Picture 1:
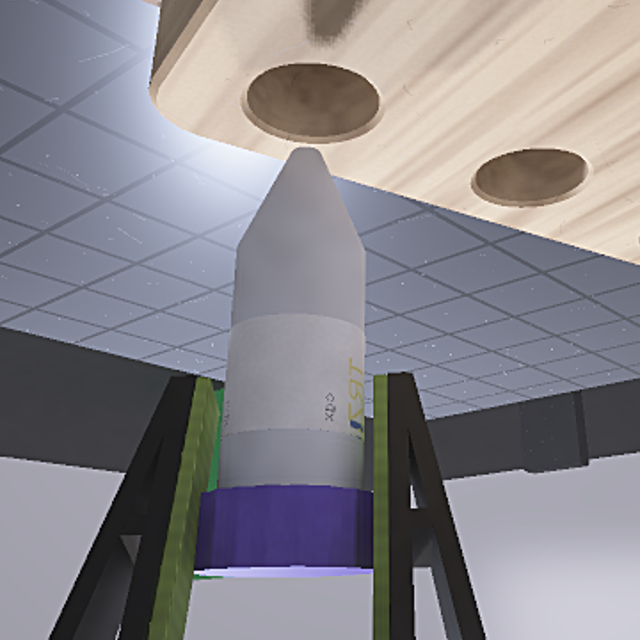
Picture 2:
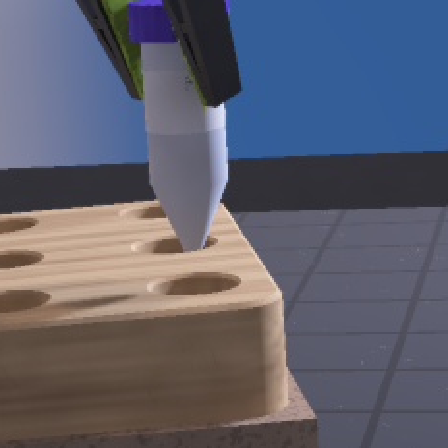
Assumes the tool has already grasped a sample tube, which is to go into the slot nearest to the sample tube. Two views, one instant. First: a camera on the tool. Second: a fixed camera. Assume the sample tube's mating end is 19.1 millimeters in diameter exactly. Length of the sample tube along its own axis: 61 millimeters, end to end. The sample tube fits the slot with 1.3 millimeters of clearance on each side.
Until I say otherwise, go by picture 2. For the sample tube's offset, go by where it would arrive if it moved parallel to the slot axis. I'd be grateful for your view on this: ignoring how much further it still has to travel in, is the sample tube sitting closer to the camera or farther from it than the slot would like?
closer
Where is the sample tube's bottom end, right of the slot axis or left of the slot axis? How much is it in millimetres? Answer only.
Right, 0.4 mm
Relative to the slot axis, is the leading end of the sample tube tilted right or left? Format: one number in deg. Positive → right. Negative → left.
0
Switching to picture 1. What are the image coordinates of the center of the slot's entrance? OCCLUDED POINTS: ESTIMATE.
(313, 106)
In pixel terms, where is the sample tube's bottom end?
(306, 154)
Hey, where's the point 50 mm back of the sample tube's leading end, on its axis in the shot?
(291, 481)
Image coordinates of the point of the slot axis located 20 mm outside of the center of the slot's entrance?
(309, 216)
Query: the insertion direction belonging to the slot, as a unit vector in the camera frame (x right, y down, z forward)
[-0.02, -0.89, 0.45]
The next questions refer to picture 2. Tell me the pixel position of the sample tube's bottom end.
(193, 248)
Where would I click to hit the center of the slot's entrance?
(193, 283)
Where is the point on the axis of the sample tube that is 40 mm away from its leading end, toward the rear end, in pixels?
(183, 86)
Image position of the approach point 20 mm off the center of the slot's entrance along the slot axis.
(188, 204)
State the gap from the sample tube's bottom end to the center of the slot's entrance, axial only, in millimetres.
9.1 mm
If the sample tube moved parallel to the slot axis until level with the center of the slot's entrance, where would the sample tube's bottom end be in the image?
(195, 284)
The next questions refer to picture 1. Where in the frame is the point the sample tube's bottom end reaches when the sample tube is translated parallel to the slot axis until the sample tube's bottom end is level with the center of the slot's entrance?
(308, 106)
